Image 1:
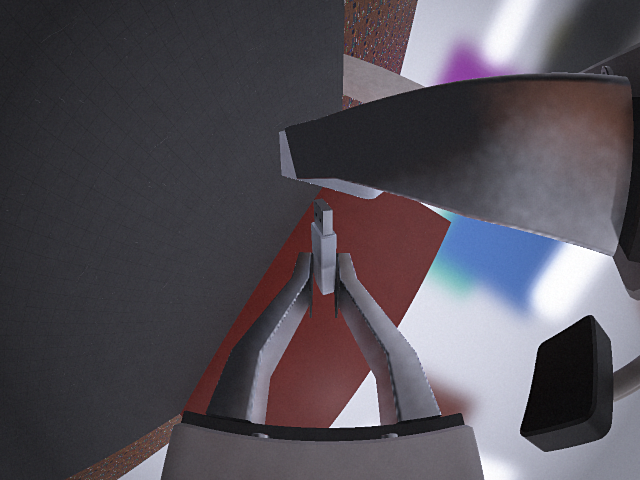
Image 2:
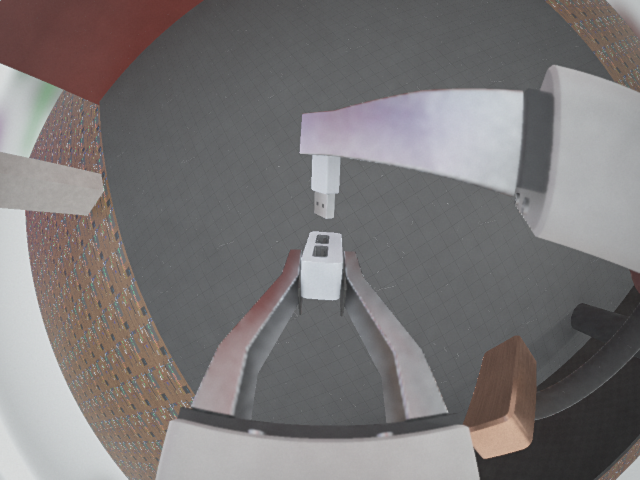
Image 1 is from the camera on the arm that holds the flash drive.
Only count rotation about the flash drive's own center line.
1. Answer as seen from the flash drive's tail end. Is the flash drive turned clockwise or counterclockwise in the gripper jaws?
Clockwise
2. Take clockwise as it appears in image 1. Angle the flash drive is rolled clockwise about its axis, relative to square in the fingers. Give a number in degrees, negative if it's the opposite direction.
-21
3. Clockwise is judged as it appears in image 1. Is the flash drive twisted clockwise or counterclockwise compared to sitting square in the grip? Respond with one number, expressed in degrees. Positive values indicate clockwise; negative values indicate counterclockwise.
-21
